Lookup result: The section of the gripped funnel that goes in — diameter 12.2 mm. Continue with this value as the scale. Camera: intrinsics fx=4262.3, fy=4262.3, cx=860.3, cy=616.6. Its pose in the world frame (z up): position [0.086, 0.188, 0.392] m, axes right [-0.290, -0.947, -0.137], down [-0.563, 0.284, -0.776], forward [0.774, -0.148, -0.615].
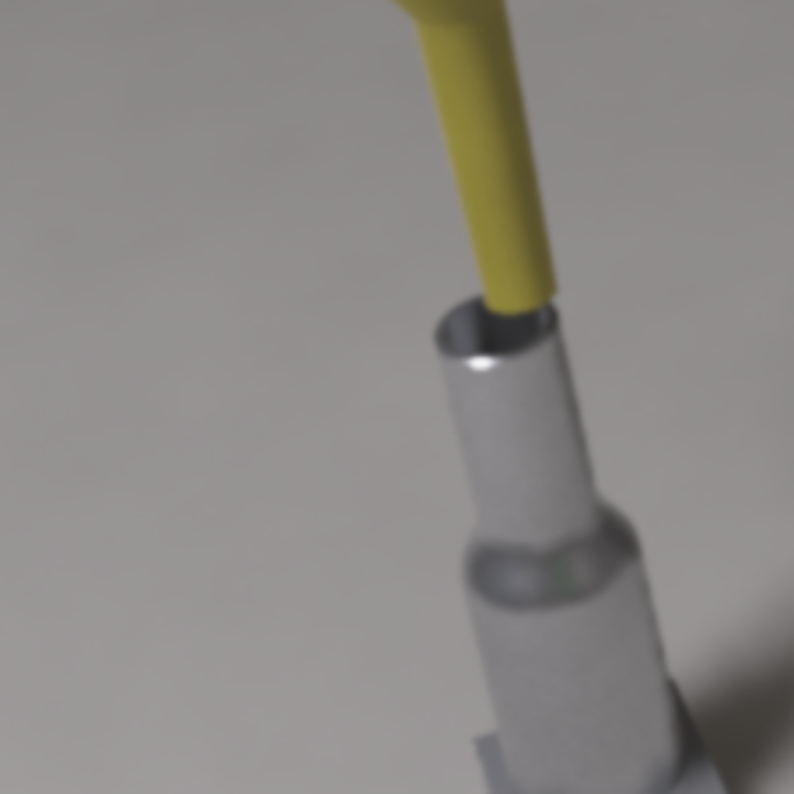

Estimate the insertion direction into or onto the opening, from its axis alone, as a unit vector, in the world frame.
[0.00, 0.00, -1.00]
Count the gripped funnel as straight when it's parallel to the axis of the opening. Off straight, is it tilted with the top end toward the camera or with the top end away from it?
Top away
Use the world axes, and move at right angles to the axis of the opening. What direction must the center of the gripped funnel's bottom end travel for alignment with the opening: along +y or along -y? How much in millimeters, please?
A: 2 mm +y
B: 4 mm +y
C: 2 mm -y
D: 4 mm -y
B
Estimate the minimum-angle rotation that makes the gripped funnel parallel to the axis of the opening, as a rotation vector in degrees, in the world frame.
[-1, -7, 0]
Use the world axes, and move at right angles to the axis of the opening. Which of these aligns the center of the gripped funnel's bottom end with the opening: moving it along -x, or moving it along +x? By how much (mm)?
+x, 1 mm
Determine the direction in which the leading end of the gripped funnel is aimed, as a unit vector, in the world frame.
[-0.12, 0.02, -0.99]
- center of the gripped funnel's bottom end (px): (521, 295)
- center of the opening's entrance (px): (495, 324)
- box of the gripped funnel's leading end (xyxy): [485, 277, 558, 312]
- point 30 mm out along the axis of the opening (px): (451, 132)
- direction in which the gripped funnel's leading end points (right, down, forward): [0.15, 0.84, 0.51]
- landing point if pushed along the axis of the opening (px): (527, 320)
